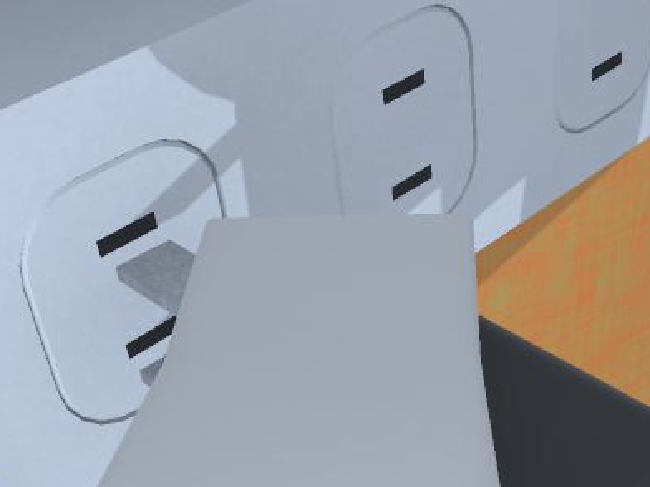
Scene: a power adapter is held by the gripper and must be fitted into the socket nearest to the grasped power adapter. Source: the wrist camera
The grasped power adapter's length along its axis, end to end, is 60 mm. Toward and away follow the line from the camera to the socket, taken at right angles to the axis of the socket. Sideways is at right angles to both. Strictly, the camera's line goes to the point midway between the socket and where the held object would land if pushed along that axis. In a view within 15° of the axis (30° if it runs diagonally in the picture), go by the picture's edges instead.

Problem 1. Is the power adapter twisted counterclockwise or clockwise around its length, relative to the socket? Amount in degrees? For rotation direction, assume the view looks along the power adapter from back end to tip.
Clockwise, 2°
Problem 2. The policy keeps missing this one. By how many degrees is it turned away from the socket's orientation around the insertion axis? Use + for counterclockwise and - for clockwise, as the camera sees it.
-2°
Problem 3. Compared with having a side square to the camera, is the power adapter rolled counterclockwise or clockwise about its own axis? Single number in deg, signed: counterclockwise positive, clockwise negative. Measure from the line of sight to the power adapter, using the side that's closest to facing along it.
-35
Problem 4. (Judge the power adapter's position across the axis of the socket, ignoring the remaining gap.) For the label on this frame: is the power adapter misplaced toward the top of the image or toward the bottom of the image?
Bottom
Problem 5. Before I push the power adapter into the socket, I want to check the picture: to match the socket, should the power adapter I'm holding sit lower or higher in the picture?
higher
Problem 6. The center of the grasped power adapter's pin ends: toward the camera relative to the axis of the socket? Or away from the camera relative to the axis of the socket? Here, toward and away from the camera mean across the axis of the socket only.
Away
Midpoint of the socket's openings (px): (141, 286)
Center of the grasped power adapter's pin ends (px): (153, 310)
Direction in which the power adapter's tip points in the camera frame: [-0.76, -0.43, 0.50]
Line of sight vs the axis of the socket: 44°
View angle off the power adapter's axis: 45°
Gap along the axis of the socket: 2.5 mm
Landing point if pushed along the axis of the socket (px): (137, 300)
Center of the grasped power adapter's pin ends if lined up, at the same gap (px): (156, 296)
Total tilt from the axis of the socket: 1°
